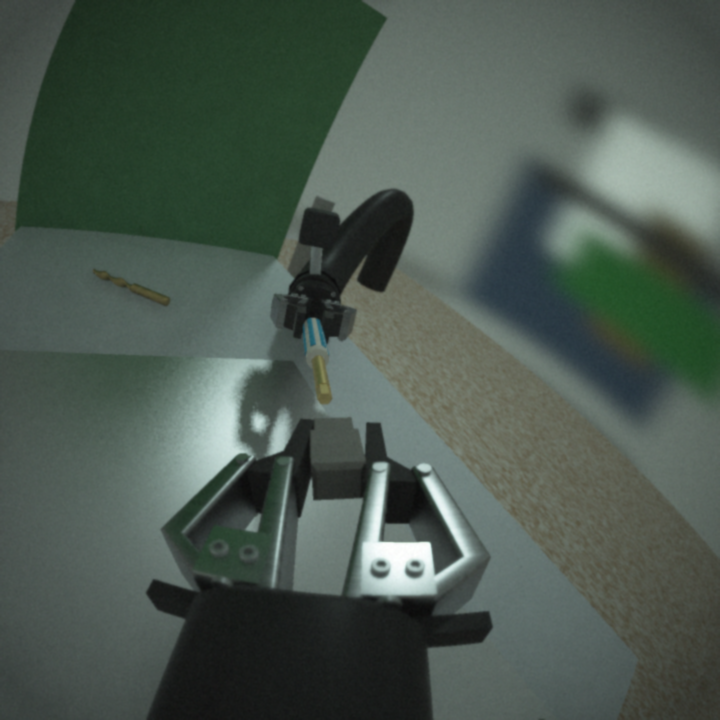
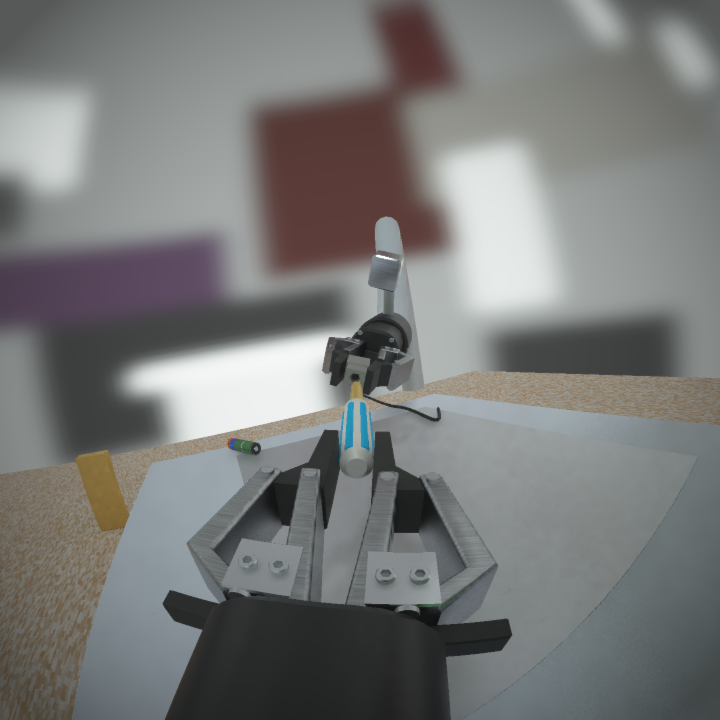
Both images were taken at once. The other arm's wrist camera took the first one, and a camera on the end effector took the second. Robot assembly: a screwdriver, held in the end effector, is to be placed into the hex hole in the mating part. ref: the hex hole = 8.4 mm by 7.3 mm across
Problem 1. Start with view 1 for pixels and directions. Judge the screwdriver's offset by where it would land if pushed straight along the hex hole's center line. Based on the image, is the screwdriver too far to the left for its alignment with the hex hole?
Yes
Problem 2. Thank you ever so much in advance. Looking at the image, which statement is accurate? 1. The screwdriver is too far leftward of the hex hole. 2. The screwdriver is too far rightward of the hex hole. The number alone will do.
1
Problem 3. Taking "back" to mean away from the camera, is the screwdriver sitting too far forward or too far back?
too far forward
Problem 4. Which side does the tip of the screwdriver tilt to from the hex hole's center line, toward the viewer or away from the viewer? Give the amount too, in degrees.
5° away
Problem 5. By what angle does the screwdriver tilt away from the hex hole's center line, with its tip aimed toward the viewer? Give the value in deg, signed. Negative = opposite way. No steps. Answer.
-5
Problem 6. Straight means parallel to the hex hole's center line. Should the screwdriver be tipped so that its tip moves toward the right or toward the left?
Its tip should move toward the left.
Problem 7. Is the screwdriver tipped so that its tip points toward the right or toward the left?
Its tip points toward the right.
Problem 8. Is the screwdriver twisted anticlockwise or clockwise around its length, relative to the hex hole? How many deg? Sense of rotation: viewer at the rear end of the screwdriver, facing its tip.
2° anticlockwise
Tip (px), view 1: [324, 399]
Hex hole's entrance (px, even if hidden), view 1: [332, 431]
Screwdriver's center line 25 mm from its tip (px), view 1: [320, 376]
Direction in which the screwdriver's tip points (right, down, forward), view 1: [0.18, 0.41, -0.89]
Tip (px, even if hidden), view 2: [356, 386]
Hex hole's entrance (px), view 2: [354, 378]
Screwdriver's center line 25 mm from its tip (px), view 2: [356, 396]
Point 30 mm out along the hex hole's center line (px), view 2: [351, 391]
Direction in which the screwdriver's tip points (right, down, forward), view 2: [-0.01, -0.21, 0.98]
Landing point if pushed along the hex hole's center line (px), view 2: [358, 375]
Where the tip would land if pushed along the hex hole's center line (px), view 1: [326, 425]
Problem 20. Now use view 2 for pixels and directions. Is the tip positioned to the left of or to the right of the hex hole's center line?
Right
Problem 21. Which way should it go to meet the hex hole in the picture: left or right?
Left
